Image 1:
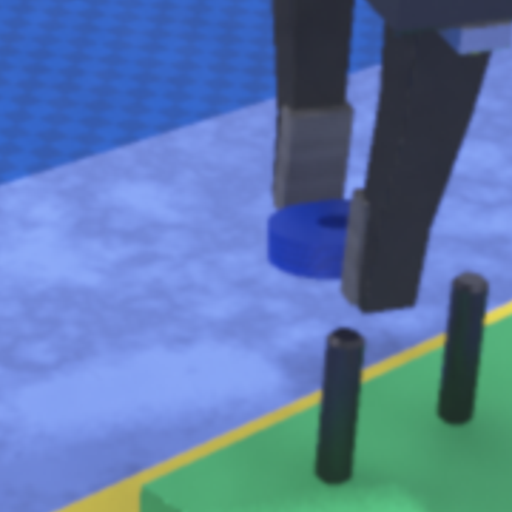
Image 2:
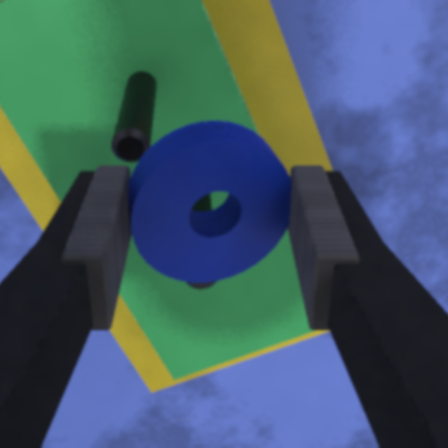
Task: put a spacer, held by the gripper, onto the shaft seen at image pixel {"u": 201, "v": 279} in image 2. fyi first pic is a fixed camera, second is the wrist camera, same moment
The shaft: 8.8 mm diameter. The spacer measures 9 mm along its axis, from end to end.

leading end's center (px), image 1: (339, 257)
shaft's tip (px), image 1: (471, 278)
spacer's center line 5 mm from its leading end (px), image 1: (339, 236)
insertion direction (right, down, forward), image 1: [0.00, 0.87, 0.50]
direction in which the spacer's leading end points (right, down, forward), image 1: [0.06, 0.94, 0.34]
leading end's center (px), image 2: (205, 190)
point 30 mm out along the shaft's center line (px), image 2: (207, 391)
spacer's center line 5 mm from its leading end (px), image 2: (211, 204)
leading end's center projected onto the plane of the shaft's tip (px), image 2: (203, 164)
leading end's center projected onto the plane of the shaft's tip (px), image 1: (336, 296)
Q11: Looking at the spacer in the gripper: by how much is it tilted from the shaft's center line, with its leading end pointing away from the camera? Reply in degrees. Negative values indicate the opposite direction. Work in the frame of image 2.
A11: 0
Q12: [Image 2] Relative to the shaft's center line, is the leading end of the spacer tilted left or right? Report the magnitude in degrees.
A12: left, 10°
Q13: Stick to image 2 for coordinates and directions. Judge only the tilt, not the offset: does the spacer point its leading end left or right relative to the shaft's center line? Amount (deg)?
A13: left, 10°
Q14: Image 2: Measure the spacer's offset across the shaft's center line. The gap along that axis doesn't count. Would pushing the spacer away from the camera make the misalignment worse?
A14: No
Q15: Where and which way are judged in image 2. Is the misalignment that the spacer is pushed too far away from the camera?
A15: No
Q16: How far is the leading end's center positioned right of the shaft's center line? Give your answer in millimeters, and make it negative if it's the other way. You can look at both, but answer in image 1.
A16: -30.1
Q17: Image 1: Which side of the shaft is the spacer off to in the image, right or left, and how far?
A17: Left, 30.1 mm
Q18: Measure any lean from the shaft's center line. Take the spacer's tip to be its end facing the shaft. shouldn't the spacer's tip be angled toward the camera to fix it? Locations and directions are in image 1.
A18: no
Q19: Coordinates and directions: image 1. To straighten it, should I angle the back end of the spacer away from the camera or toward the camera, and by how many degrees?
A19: Toward the camera, 9 degrees
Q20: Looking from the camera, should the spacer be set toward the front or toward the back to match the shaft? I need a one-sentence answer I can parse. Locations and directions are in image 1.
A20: It should be set toward the back.
